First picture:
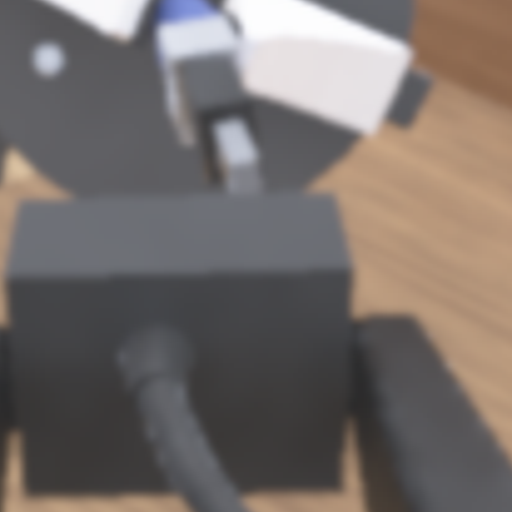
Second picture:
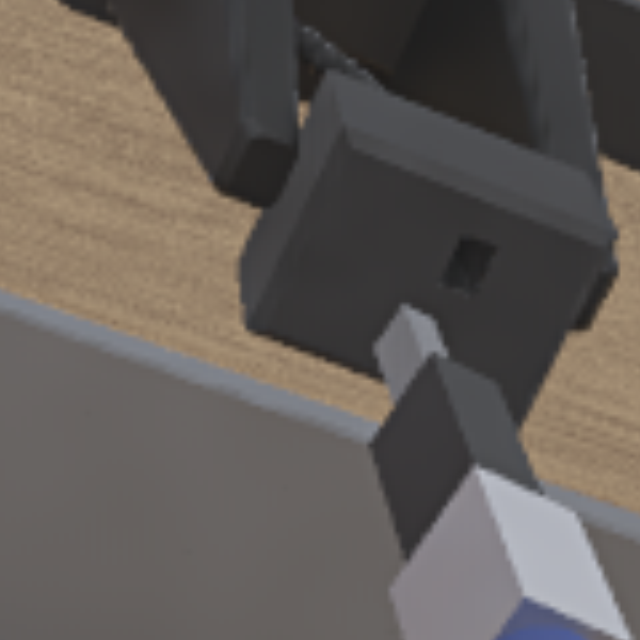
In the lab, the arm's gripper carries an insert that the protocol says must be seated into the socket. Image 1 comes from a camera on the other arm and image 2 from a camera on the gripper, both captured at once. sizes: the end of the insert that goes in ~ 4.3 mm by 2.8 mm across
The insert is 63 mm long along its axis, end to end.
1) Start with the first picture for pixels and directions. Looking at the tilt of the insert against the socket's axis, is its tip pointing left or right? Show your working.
Tip at [246, 180]
50 mm back along its center line: [191, 47]
If it were straight, that would be at [226, 27]
The difference has a component of 36.8 px left
At about 7.78 px/mm, that's 36.8 / 7.78 = 4.7 mm
Its tail end leans asin(4.7 / 50) = 5° that way, so its tip points right
Final answer: Right

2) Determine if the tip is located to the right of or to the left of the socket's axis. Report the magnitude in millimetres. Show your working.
Tip at [246, 180], socket at [156, 266]
Gap along the axis ≈ 19.5 mm
Pushed straight in, it lands at [256, 268]
Its miss has a component of 100.0 px right
Scale that way ≈ 11.36 px/mm
Offset = 100.0 / 11.36 = 8.8 mm
Final answer: 8.8 mm right

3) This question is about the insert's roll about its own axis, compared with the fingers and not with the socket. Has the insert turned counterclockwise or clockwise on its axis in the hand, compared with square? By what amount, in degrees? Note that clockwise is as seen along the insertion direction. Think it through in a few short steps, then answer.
Across its tip, its midline runs from [232, 183] to [259, 178]
Square in the fingers, that would run from [233, 176] to [258, 185]
So it's rolled about 32° clockwise
Final answer: 32 degrees clockwise

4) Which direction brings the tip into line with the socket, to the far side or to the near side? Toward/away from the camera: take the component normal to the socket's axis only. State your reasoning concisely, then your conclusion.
The first picture: tip at [246, 180], socket at [156, 266]
The second picture: tip at [402, 331], socket at [468, 265]
Let g be the gap along the axis, d the offset away from the first picture's camera, and s the offset to the right in the first picture
s ≈ 8.8 mm
In the first picture it looks 8.6 mm out along the axis: 0.44 g - 0.89 d + 0.07 s = 8.6
In the second picture it looks 3.1 mm out along the axis: 0.43 g + 0.62 d - 0.65 s = 3.1
Solving: g = 19.5 mm, d = 0.7 mm
Final answer: Near side

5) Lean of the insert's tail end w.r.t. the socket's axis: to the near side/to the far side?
Far side

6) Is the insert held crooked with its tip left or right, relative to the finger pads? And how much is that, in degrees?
9 degrees right
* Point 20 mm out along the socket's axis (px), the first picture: [157, 177]
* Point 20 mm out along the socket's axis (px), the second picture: [506, 369]
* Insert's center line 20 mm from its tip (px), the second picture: [455, 476]
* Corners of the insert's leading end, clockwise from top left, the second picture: [403, 303], [432, 317], [402, 360], [373, 346]
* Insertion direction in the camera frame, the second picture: [-0.09, -0.25, 0.96]
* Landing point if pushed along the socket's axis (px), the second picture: [375, 233]

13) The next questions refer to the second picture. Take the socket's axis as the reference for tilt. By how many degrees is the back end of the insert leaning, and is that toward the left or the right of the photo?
2°, toward the right.
